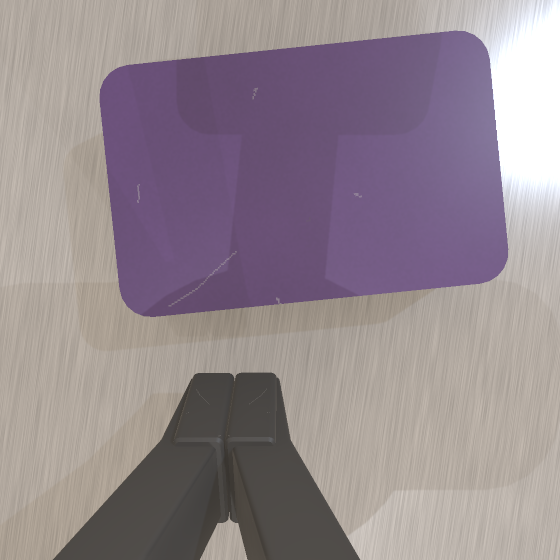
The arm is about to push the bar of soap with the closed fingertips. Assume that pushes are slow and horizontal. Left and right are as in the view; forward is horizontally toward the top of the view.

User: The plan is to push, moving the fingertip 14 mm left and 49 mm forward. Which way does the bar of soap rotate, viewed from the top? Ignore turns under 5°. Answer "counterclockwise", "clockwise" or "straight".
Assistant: clockwise

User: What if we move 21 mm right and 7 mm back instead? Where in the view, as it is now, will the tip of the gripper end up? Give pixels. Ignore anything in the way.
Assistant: (331, 445)

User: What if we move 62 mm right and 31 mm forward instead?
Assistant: (524, 265)
